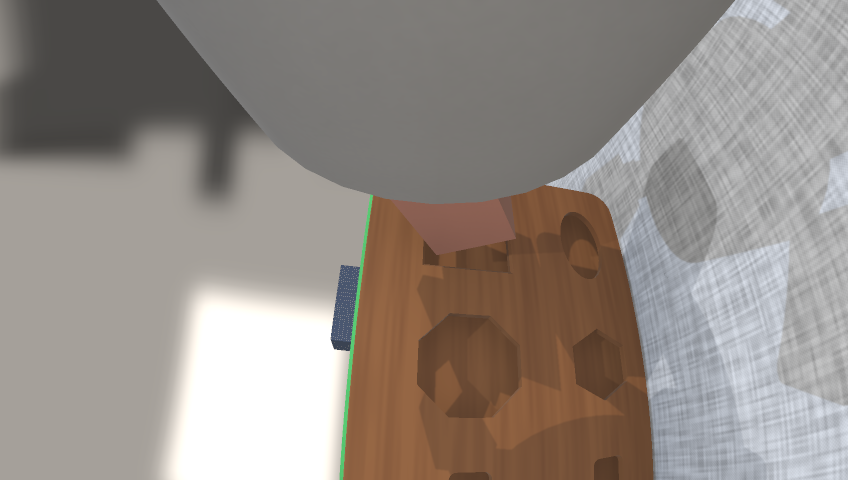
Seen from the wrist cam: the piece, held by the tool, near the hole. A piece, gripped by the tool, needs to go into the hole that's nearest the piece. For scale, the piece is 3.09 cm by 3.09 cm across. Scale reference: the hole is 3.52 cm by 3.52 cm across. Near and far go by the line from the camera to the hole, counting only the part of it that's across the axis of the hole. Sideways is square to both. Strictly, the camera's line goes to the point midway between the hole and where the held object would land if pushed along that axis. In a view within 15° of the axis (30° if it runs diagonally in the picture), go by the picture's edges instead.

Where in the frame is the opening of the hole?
(468, 229)

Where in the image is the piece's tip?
(474, 214)

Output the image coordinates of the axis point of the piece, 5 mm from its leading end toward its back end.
(470, 207)

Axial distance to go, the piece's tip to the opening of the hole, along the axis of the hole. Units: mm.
11.1 mm

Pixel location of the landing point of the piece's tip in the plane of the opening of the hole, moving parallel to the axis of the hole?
(467, 230)

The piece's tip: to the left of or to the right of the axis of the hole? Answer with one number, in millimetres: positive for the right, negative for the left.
-0.3

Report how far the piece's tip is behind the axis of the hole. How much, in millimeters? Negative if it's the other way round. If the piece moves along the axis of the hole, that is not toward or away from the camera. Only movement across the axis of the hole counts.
-0.3

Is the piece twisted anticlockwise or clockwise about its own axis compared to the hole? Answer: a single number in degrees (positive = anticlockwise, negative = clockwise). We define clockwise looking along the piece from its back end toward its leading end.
0

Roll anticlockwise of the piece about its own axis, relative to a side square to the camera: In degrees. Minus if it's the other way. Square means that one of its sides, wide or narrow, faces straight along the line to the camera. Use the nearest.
-21
